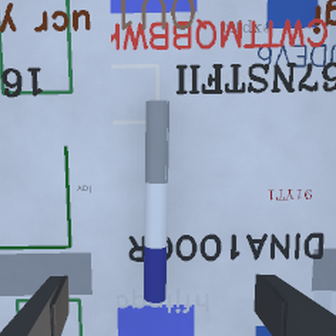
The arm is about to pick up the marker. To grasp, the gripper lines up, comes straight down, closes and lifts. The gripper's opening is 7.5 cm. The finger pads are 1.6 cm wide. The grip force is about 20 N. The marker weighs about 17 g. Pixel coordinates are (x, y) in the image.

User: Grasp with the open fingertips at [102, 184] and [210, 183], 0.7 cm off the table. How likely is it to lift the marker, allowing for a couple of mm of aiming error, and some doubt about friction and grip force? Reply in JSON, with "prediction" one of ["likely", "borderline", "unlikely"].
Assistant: {"prediction": "likely"}
